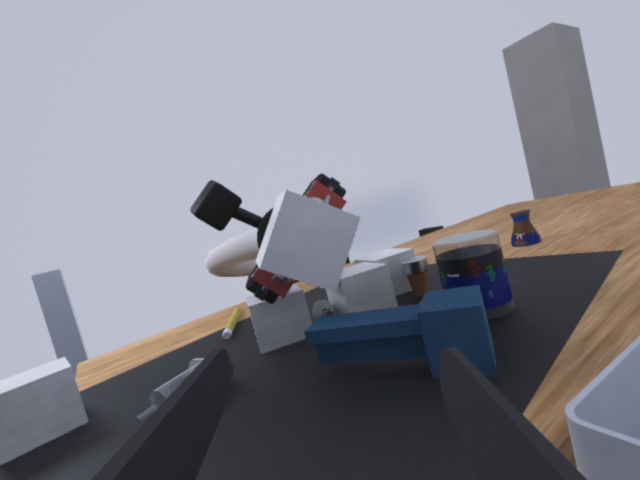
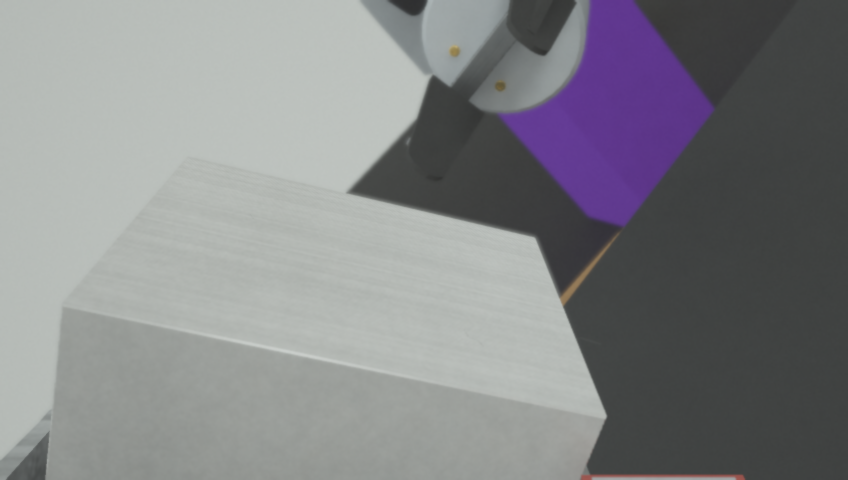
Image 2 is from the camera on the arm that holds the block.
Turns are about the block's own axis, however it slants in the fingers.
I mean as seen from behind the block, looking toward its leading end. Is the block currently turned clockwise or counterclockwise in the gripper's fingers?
clockwise
